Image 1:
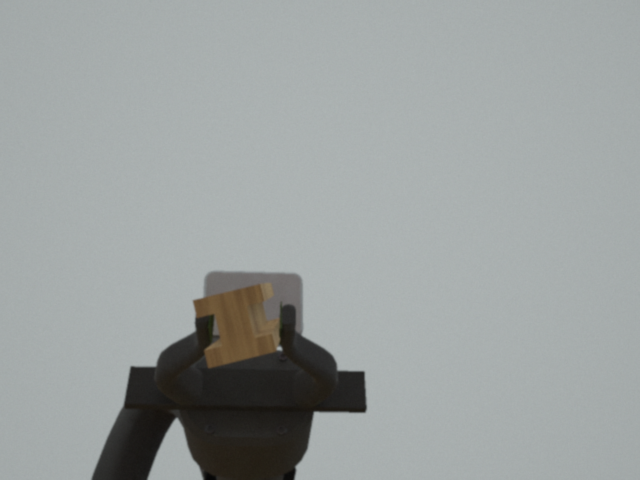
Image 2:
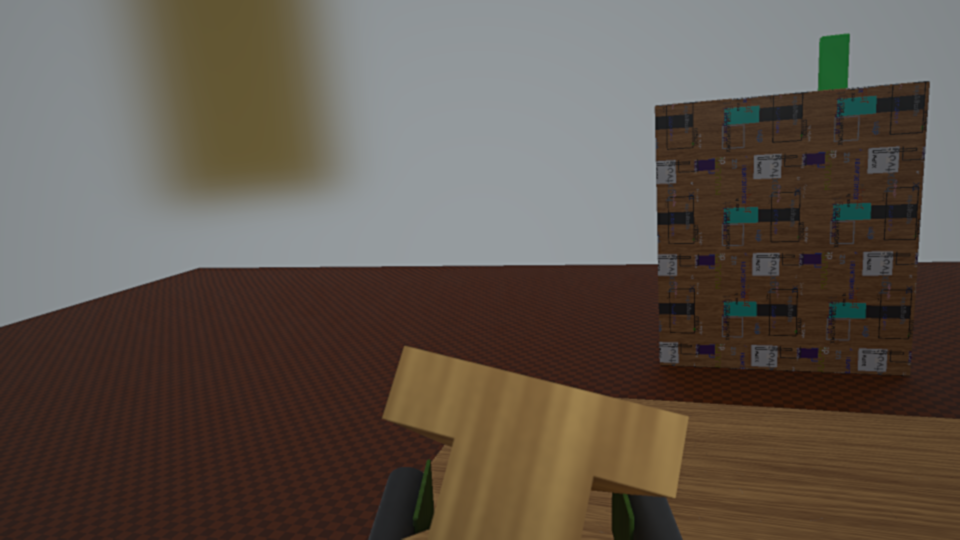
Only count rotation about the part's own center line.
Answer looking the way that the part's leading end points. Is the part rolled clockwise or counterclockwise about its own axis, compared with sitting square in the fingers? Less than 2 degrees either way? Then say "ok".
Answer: Clockwise
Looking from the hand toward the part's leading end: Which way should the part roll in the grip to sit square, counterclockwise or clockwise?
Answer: Counterclockwise
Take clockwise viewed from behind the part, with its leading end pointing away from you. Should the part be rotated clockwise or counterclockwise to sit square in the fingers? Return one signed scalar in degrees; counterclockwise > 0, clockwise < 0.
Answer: 15
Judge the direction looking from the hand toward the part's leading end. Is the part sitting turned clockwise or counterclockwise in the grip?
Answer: Clockwise
